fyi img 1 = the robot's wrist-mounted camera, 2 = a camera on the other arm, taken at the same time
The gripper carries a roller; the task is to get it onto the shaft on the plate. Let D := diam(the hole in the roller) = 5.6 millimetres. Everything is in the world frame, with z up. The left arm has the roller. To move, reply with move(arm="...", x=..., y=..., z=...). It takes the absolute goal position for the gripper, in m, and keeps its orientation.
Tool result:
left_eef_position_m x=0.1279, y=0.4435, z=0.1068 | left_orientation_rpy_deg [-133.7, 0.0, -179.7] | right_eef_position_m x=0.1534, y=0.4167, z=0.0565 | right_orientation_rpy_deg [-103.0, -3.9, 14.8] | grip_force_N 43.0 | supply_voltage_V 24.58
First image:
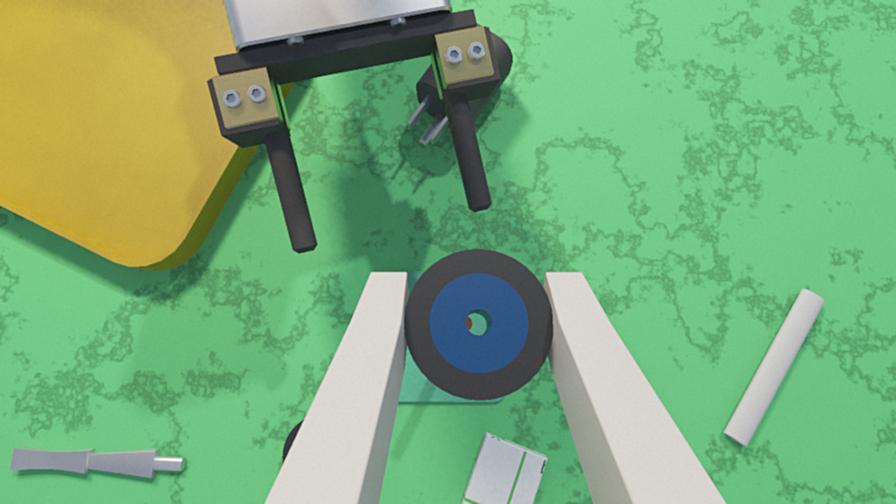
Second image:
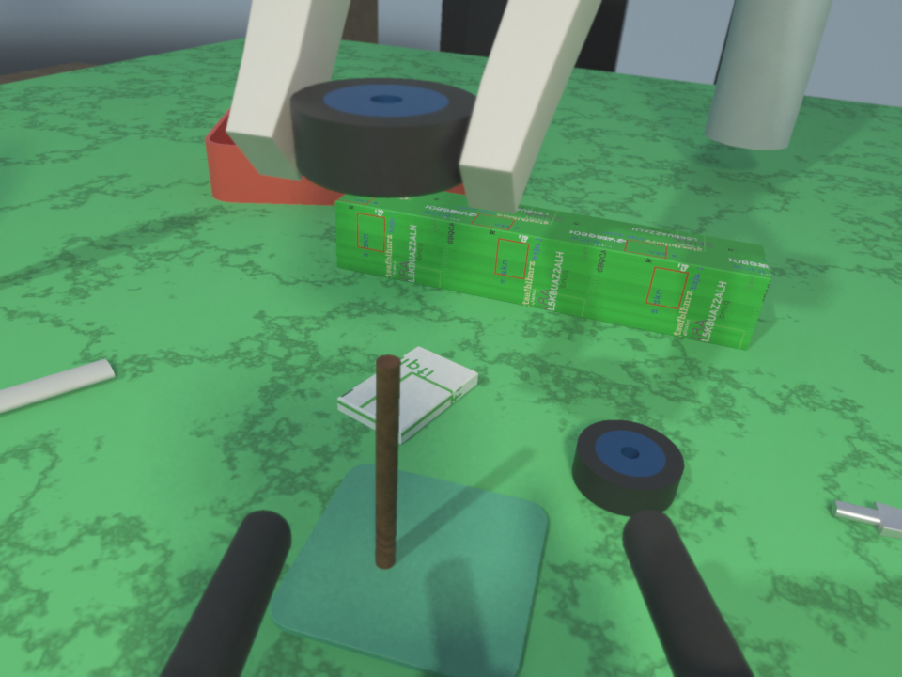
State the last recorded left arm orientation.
[-133.7, 0.0, -179.7]
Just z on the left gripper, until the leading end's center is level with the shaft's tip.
move(arm="left", x=0.1279, y=0.4435, z=0.0654)
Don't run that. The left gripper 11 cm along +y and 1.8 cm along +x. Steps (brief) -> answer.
Now at x=0.1279, y=0.4435, z=0.1068
Move by x=0.0180, y=0.1100, z=0.0000
x: 0.1279 + 0.0180 = 0.1459
y: 0.4435 + 0.1100 = 0.5535
z: 0.1068 + 0.0000 = 0.1068
So: move(arm="left", x=0.1459, y=0.5535, z=0.1068)
